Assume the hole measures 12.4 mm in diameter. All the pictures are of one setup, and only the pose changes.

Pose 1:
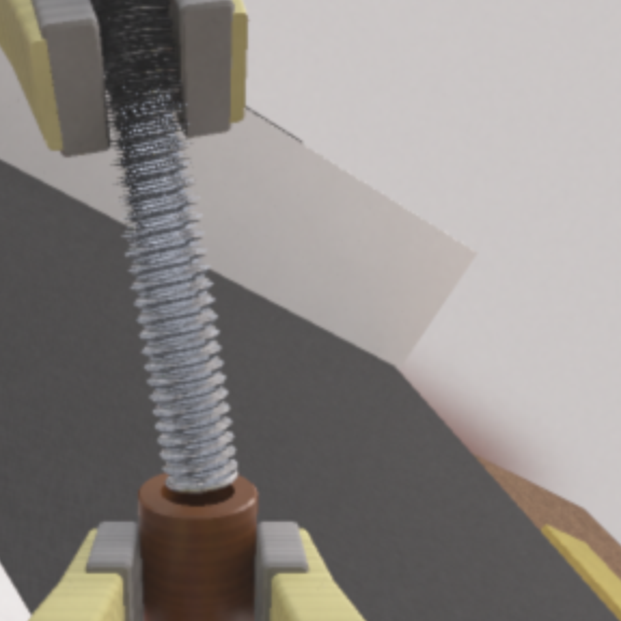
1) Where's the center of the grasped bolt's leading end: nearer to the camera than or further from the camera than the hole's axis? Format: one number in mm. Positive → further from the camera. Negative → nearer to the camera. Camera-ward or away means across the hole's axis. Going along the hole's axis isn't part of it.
-4.3
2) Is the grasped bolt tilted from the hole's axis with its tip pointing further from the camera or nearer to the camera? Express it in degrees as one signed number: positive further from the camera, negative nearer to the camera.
-4
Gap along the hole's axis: 3.7 mm

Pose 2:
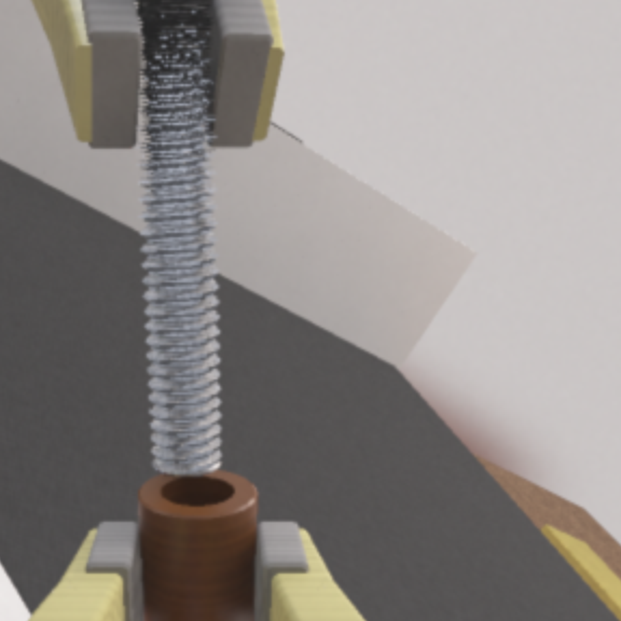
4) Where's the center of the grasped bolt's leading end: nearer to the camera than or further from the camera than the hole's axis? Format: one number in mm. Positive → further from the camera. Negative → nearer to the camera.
6.3
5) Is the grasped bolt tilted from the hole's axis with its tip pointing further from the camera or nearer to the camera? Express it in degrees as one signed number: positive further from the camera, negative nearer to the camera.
-1
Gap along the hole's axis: 1.8 mm

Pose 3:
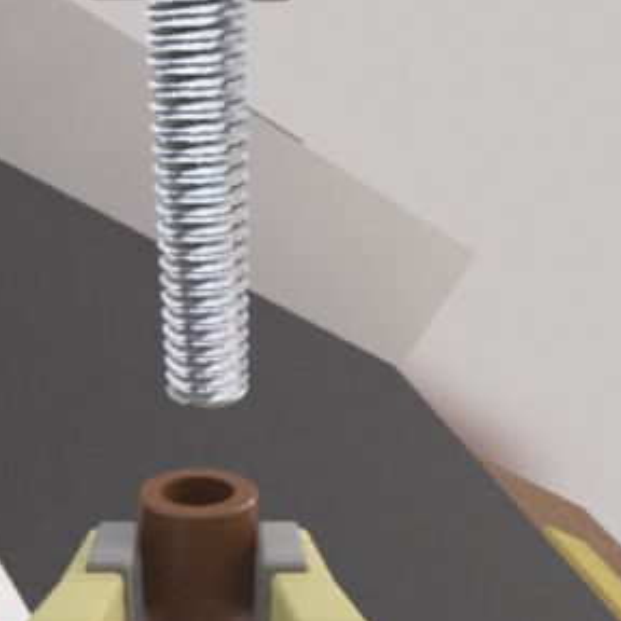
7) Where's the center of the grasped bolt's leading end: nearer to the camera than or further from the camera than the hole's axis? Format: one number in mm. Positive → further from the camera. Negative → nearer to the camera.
-8.4
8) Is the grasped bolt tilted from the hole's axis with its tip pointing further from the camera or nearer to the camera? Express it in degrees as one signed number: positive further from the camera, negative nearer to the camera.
11
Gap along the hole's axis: 19.7 mm

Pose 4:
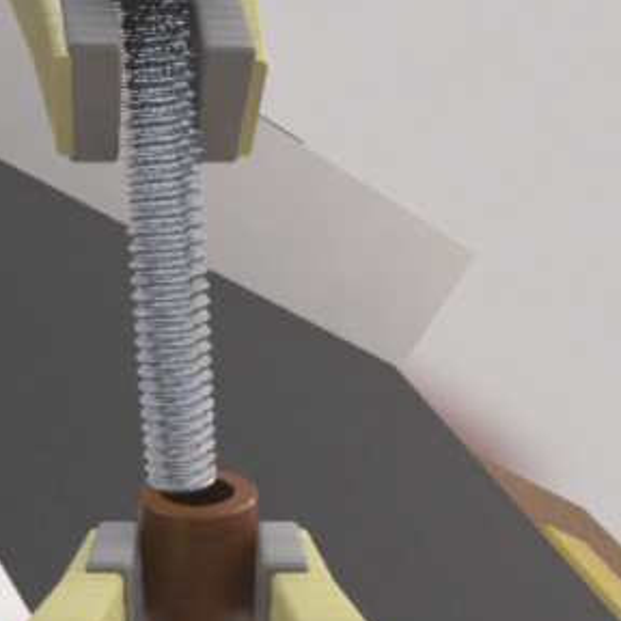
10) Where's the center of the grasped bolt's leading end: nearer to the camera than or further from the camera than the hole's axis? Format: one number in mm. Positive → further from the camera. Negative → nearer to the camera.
3.5
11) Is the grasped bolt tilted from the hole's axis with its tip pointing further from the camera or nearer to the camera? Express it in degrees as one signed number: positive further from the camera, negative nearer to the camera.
0
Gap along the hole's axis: 0.3 mm

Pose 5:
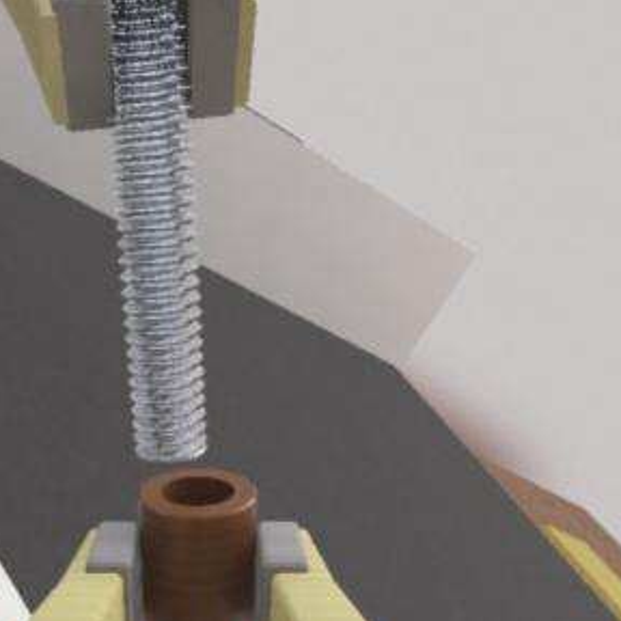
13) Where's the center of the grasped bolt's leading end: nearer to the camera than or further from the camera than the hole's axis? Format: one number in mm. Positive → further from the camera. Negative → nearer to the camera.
3.5
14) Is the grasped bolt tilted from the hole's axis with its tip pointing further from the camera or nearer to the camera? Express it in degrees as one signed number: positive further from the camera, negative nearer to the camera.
2
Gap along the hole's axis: 5.8 mm

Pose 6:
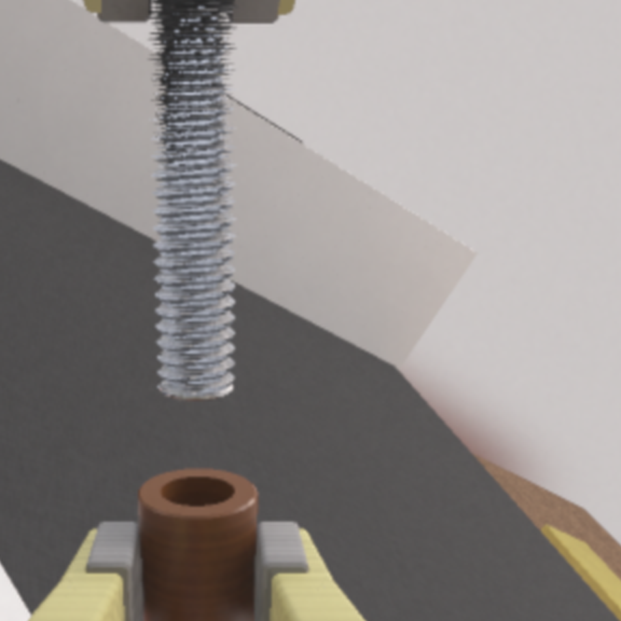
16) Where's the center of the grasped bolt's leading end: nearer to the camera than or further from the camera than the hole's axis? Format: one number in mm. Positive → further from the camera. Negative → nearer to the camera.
0.0
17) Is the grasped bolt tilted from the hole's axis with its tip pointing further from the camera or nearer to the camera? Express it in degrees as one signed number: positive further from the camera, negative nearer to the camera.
0
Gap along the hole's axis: 17.2 mm

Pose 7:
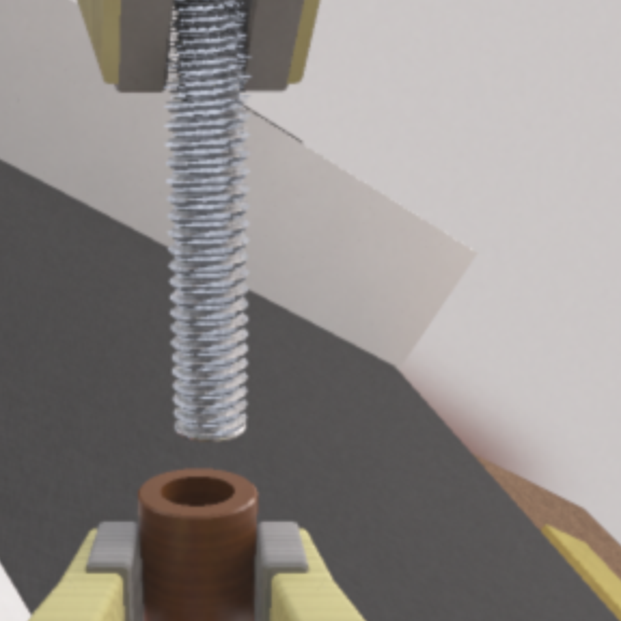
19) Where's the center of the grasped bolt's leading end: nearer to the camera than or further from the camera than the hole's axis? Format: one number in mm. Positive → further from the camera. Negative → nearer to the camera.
3.6
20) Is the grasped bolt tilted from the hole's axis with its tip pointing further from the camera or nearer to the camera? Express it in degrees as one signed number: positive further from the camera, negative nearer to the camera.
4
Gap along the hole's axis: 9.5 mm

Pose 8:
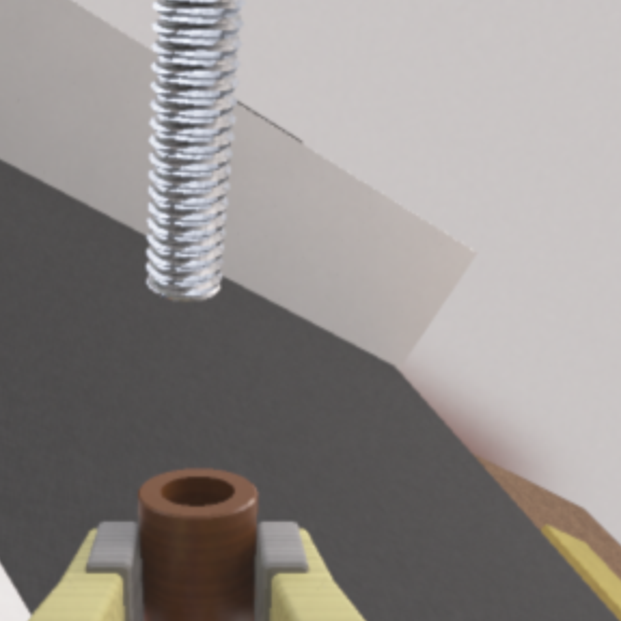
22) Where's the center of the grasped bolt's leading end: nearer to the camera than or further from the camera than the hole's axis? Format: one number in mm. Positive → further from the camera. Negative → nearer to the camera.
10.1
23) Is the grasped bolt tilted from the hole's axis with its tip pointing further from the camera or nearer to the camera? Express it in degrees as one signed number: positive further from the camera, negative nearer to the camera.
15
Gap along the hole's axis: 31.0 mm
